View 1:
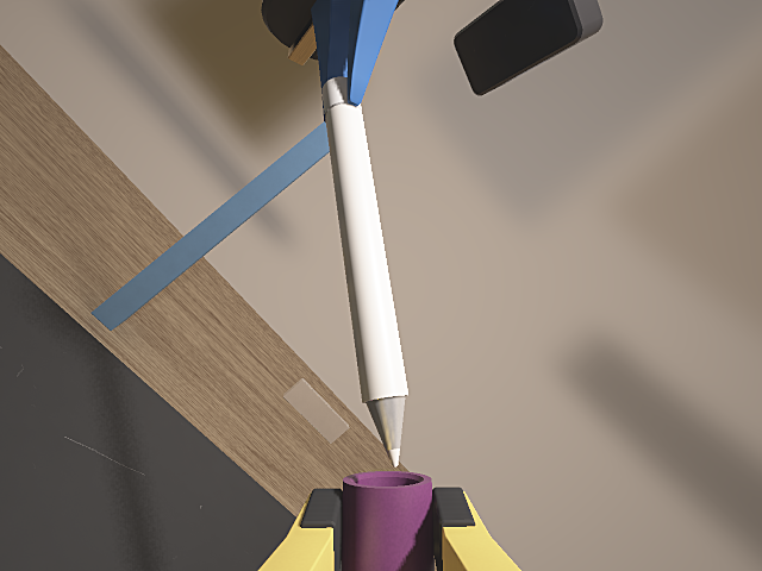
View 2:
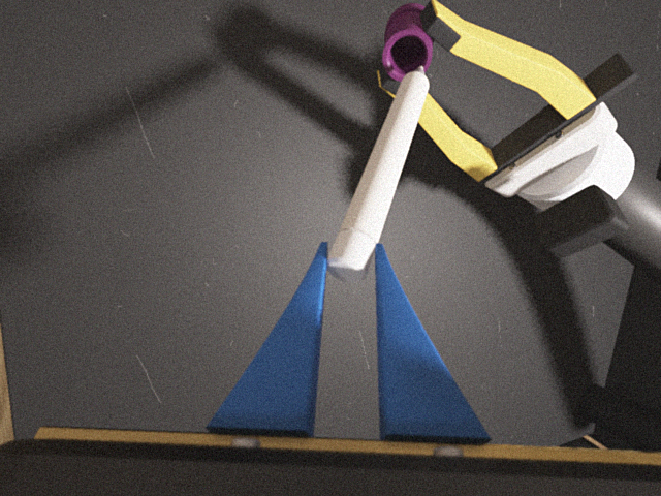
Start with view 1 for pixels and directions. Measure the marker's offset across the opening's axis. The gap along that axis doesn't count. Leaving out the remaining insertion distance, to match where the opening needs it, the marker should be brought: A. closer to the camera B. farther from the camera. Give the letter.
B

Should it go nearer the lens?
No

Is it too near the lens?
Yes

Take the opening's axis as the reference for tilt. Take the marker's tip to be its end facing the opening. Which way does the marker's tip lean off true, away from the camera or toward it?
Toward

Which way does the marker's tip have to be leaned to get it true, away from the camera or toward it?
Away

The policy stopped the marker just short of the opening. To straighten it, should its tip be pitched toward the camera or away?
Its tip should be pitched away from the camera.

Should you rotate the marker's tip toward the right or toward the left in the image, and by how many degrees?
Toward the left, 8.2°

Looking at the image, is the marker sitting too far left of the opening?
No

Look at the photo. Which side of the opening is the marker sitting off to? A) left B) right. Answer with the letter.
B

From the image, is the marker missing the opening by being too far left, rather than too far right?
No
